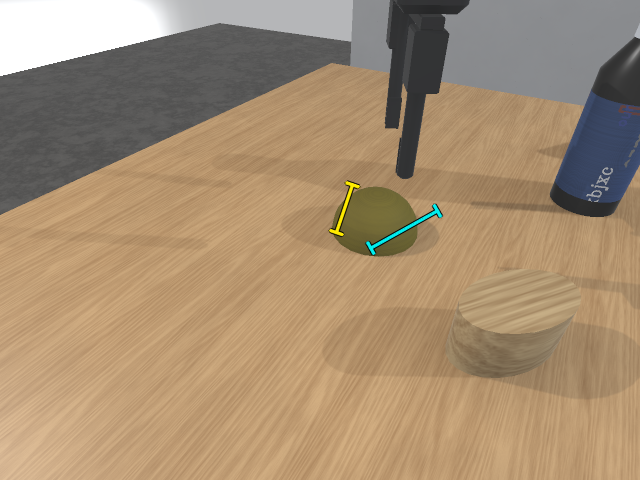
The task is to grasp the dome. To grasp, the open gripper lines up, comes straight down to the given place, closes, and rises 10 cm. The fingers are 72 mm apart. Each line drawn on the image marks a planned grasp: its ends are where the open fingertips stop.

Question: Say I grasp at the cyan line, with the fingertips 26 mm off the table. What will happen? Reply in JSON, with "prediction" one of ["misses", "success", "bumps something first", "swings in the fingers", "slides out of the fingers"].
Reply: {"prediction": "misses"}
